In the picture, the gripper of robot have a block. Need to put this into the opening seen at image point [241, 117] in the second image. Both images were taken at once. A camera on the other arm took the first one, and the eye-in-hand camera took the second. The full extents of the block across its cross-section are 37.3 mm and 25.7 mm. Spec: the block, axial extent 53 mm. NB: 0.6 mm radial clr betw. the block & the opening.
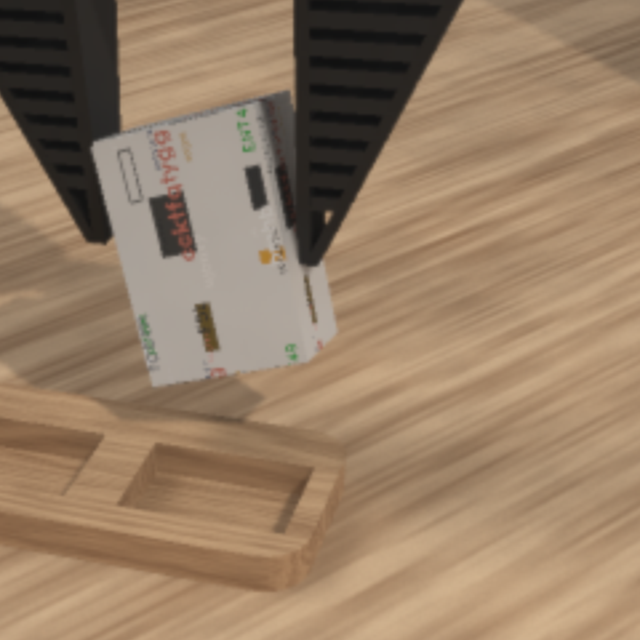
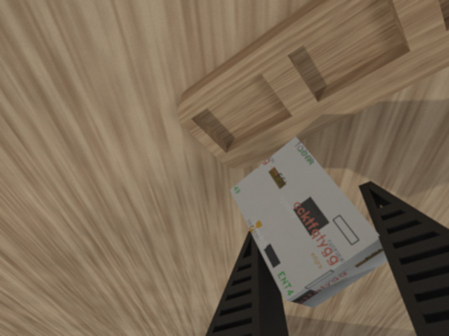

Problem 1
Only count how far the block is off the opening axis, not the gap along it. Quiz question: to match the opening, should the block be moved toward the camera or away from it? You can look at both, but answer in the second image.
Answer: Toward it
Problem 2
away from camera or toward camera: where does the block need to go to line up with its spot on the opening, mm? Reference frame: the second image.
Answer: toward camera, 21.8 mm
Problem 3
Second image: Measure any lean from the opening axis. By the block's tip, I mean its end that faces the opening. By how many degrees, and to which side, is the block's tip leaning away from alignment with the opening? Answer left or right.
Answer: 21 degrees, left
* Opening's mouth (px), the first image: (216, 486)
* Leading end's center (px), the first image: (246, 360)
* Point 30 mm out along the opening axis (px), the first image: (215, 366)
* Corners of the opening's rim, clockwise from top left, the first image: (155, 442), (314, 467), (284, 534), (115, 505)
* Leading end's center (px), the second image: (275, 175)
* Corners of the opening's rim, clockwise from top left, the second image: (191, 118), (260, 73), (292, 116), (226, 153)
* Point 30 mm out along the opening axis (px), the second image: (242, 162)
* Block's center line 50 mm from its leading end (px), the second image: (337, 269)
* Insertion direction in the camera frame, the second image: [0.03, -0.71, 0.71]
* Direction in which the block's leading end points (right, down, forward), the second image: [-0.34, -0.66, 0.67]
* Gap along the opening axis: 0.0178 m
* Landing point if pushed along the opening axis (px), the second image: (271, 150)
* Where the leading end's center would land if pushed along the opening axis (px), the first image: (246, 427)
